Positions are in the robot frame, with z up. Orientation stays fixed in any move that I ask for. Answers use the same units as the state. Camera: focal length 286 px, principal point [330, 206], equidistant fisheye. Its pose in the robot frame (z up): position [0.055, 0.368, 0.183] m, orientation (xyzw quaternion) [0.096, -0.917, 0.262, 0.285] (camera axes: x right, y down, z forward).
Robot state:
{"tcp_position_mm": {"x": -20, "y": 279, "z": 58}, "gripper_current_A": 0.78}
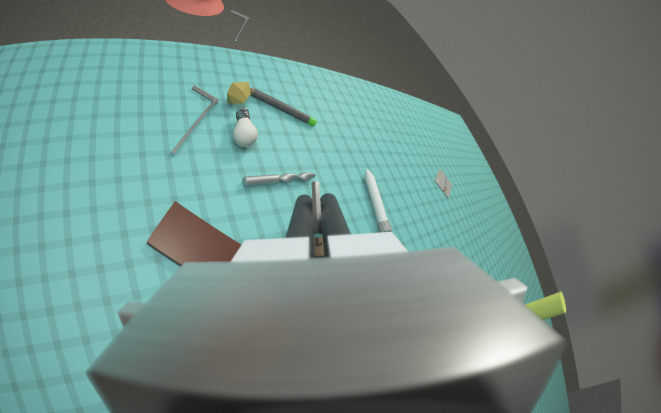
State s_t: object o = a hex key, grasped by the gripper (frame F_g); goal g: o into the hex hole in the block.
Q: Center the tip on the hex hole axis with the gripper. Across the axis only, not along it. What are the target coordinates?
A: {"x": -20, "y": 279, "z": 58}
